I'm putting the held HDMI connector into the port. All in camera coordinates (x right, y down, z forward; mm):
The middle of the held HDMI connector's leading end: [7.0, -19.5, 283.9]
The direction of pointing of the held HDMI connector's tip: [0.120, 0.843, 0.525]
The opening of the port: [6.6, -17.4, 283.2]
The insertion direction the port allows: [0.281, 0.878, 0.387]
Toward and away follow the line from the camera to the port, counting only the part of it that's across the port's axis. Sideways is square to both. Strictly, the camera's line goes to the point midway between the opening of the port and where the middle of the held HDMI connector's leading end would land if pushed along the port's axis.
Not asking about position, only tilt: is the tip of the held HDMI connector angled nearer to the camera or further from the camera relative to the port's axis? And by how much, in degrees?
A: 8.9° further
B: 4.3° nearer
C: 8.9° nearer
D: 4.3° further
A
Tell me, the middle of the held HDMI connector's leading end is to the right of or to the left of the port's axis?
right
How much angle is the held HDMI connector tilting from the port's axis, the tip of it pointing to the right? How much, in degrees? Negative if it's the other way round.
-8.6
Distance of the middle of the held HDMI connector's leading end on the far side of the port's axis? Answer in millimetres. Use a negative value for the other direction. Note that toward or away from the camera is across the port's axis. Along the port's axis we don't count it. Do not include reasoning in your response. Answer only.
1.4
